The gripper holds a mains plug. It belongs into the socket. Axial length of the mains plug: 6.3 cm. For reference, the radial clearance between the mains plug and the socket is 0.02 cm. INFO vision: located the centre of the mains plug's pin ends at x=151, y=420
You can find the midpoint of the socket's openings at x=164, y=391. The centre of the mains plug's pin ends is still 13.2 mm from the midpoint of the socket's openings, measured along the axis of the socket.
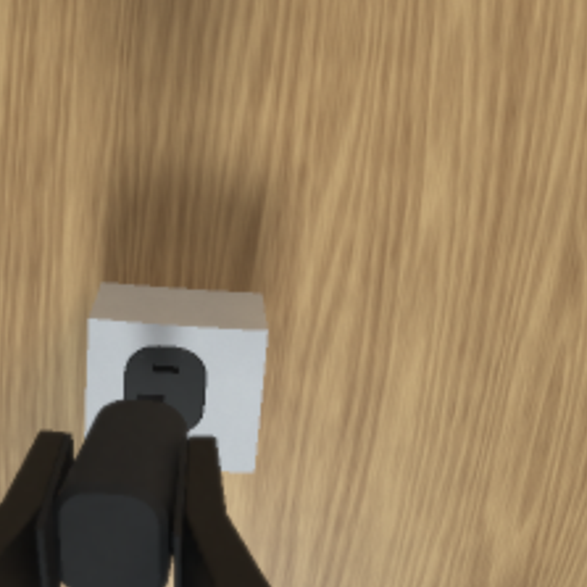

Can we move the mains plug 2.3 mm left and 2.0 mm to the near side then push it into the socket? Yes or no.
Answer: No. That move goes the wrong way. Tilt the mains plug's rear end 4 degrees right and 4 degrees to the far side, pivoting on its tip. Turn it 4 degrees clockwise, as seen from its rear end. Move the mains plug 2.3 mm right and 2.0 mm to the near side. Then push it straight in.

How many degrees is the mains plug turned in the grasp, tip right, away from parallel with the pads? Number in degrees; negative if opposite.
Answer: 3

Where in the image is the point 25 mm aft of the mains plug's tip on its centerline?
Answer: x=137, y=463

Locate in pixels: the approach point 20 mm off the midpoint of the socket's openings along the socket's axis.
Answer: x=160, y=427

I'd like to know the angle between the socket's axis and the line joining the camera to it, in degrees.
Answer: 26

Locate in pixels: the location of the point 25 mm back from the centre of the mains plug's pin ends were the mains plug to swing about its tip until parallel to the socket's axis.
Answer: x=144, y=471

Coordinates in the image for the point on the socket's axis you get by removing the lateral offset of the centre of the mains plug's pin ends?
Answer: x=161, y=414

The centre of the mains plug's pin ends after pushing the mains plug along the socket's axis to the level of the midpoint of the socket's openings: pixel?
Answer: x=154, y=396
